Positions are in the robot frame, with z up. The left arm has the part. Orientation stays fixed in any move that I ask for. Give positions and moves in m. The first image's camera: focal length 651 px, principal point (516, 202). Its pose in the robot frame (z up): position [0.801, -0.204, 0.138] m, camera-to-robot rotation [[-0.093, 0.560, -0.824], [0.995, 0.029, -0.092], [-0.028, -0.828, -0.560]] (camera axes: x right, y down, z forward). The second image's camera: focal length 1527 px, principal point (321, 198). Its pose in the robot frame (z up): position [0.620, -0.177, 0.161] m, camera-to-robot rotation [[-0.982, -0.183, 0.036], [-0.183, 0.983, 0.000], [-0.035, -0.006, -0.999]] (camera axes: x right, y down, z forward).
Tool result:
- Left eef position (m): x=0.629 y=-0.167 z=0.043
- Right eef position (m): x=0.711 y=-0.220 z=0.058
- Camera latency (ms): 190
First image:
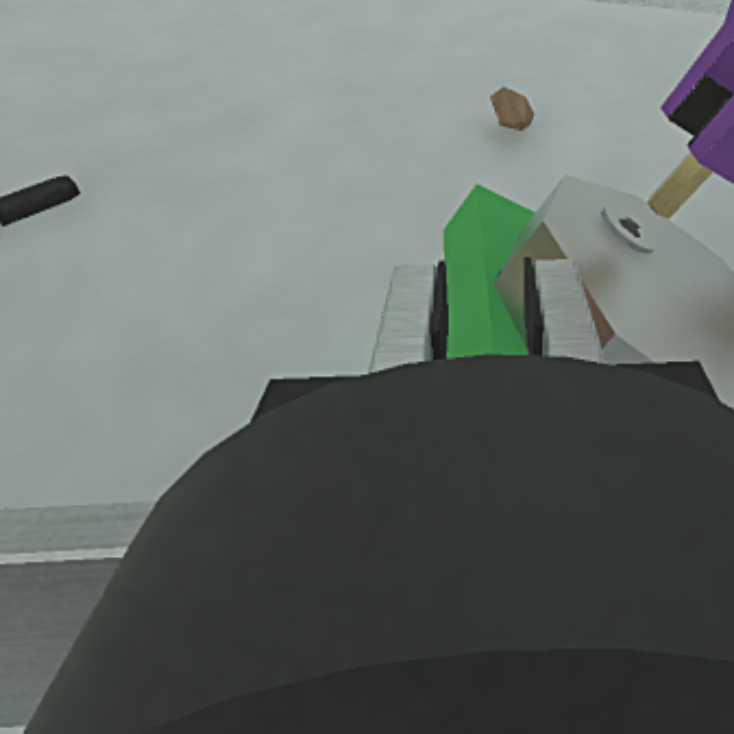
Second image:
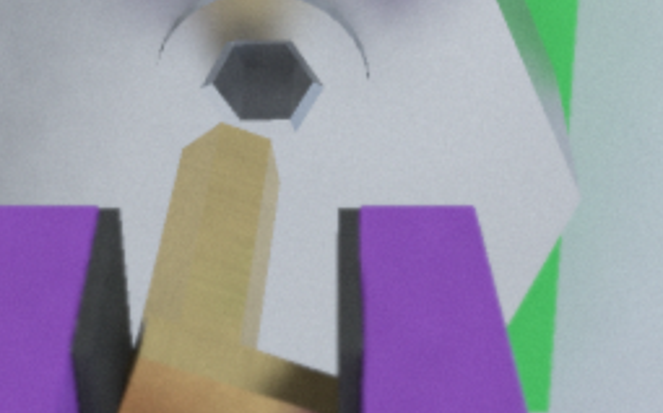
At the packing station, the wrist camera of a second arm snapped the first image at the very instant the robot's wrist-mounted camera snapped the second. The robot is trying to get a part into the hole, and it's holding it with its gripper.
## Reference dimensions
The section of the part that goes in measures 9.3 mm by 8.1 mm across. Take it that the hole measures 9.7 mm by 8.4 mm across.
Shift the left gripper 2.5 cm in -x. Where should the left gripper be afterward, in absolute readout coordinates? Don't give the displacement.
x=0.604 y=-0.167 z=0.043
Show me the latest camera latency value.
190 ms
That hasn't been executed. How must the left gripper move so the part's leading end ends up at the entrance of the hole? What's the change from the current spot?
x=-0.001 y=-0.008 z=-0.007
